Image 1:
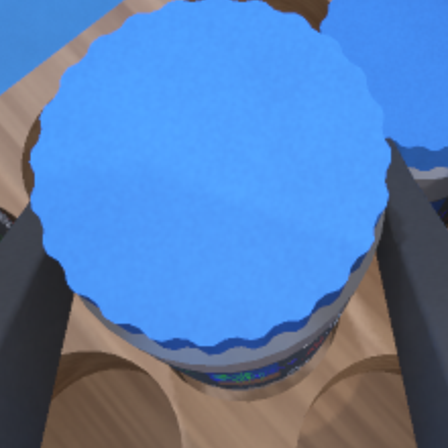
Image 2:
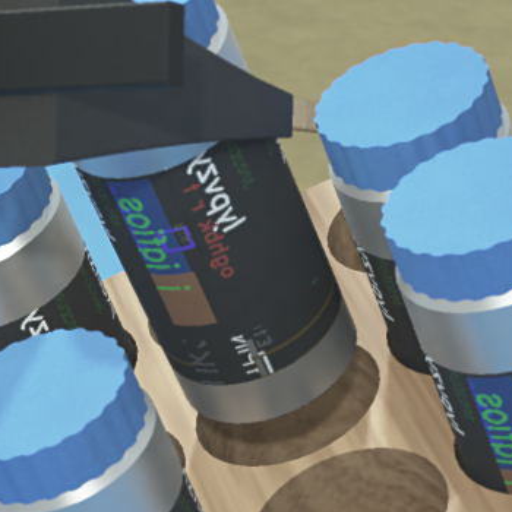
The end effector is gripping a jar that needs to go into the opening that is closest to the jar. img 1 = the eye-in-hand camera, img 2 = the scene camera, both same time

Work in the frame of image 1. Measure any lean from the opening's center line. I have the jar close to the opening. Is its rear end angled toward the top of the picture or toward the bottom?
Bottom

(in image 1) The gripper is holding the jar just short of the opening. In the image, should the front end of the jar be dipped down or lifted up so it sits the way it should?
down

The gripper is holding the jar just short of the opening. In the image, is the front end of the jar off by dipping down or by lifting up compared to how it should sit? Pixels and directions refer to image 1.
up
